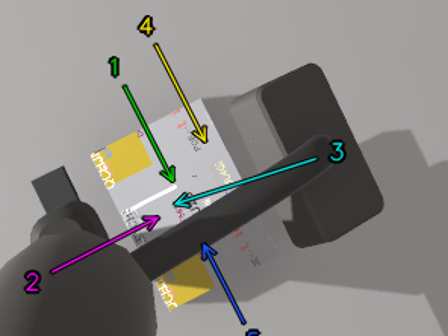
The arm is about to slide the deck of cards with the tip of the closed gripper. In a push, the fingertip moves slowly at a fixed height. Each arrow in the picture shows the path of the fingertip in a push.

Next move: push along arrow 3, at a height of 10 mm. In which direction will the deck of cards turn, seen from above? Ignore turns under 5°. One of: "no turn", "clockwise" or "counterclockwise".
no turn
